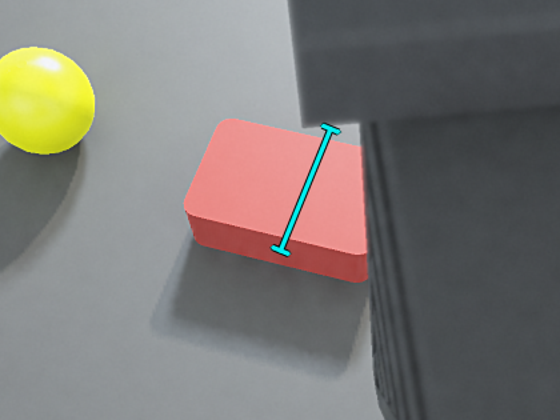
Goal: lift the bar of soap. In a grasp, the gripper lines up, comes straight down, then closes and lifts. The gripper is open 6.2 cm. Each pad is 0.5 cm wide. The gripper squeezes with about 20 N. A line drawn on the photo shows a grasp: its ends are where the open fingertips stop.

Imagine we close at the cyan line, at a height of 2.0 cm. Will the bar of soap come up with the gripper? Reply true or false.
true
